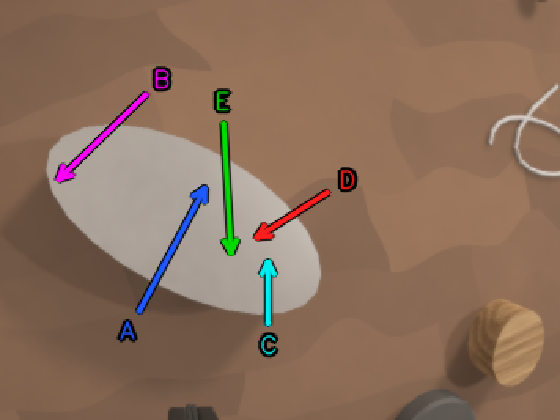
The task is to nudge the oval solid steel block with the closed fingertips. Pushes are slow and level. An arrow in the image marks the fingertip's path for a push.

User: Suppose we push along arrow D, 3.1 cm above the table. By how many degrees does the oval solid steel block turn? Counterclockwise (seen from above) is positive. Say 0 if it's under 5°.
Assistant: -13
